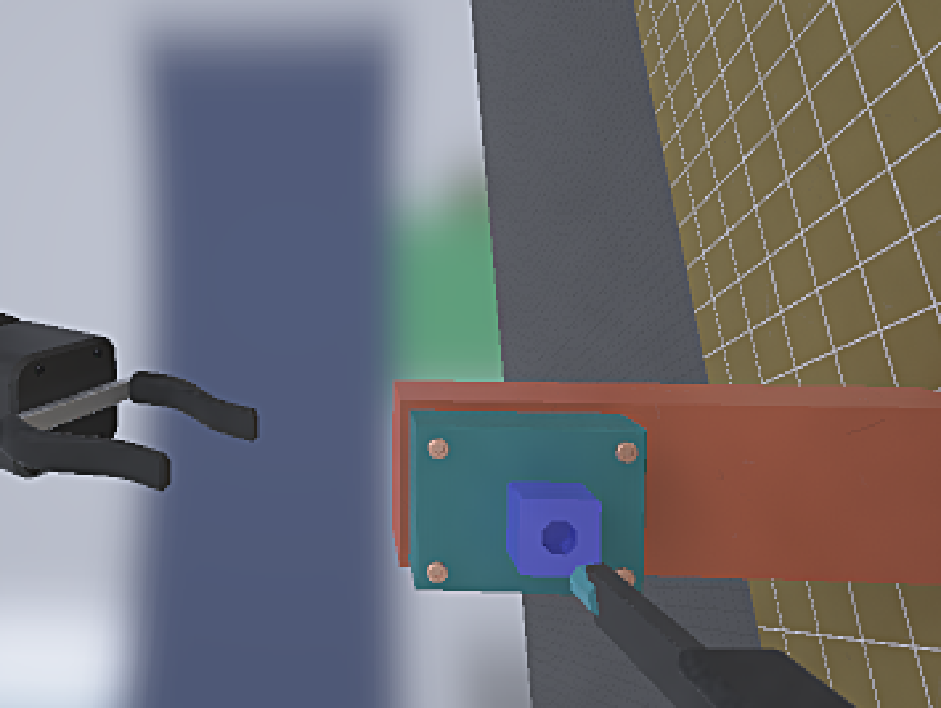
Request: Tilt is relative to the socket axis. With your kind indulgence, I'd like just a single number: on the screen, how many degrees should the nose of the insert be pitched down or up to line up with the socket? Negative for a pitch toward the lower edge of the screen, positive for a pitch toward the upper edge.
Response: +4°

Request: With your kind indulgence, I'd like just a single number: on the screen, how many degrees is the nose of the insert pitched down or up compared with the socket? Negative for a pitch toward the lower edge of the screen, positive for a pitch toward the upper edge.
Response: -4°

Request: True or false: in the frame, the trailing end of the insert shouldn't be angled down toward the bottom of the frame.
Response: False

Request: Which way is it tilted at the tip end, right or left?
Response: left

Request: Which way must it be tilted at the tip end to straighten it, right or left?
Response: right

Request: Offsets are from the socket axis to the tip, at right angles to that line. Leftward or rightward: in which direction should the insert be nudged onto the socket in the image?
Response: Rightward

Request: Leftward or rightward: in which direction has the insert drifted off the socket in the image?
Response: Leftward

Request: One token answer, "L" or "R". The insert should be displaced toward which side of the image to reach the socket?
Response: R
